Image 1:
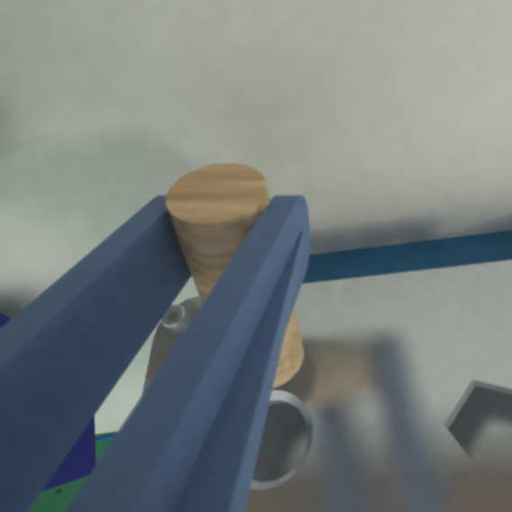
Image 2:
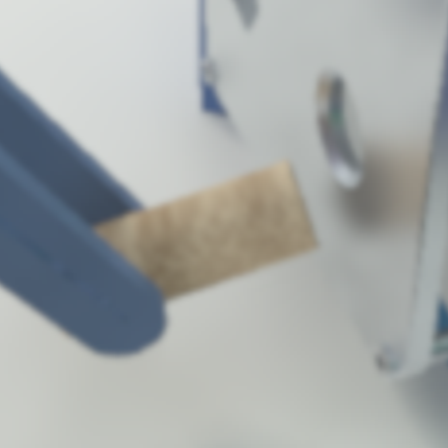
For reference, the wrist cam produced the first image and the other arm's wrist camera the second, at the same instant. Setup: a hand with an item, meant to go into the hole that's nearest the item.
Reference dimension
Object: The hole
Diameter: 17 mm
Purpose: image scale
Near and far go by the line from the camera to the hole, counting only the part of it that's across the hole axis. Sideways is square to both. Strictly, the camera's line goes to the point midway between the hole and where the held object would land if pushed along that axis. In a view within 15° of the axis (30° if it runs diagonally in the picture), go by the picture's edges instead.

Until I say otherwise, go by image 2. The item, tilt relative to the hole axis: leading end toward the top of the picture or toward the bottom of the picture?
Up
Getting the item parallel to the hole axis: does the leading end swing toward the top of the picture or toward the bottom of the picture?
Down
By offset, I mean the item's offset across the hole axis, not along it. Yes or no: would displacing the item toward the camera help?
Yes
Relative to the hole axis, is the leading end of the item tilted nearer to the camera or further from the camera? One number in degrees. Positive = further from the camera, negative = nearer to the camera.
-21
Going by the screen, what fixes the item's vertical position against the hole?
Bring it higher
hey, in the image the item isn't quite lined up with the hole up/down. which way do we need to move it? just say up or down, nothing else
up
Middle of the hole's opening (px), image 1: (266, 438)
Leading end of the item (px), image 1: (265, 358)
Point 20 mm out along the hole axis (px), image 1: (221, 416)
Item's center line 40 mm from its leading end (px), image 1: (224, 216)
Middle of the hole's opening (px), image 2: (338, 127)
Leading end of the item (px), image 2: (303, 204)
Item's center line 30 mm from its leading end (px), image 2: (139, 261)
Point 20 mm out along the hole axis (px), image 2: (225, 151)
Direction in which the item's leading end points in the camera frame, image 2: [0.94, -0.33, 0.04]
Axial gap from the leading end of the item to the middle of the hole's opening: 6 mm
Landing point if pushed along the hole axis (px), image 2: (332, 197)
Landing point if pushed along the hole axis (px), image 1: (275, 366)
